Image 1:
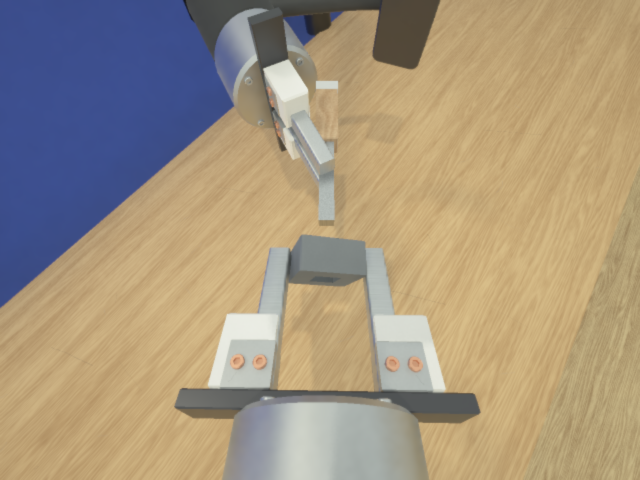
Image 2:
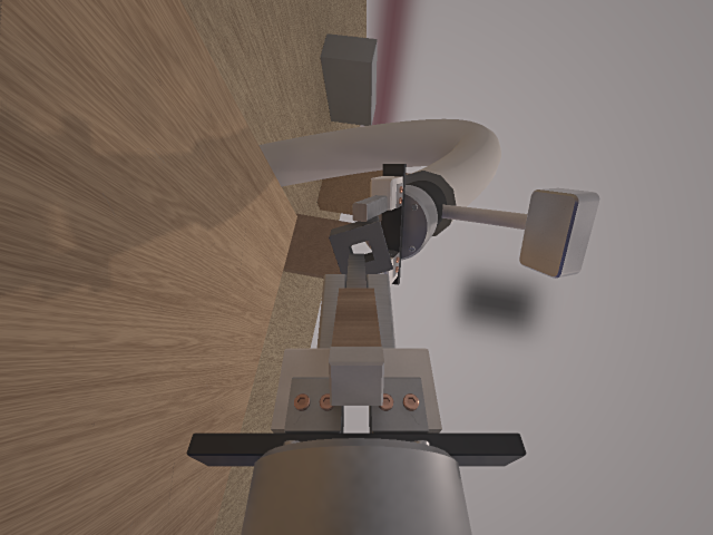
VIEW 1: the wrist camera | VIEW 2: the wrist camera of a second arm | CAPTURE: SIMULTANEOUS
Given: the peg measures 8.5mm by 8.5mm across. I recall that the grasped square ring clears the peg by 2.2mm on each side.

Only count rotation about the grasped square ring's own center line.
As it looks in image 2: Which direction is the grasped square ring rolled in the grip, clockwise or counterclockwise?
Counterclockwise
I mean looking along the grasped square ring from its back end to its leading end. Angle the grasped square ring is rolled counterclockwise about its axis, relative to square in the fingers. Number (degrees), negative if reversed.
-17
